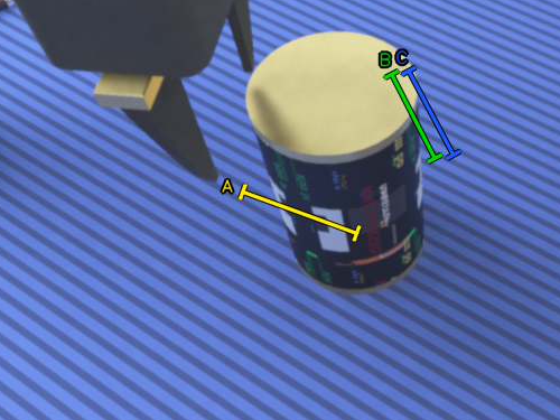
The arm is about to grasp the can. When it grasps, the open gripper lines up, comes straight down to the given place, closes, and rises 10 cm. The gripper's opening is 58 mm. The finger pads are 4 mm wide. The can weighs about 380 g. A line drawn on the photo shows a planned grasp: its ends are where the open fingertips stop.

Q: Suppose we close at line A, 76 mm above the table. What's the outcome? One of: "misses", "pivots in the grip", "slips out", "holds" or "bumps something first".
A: misses
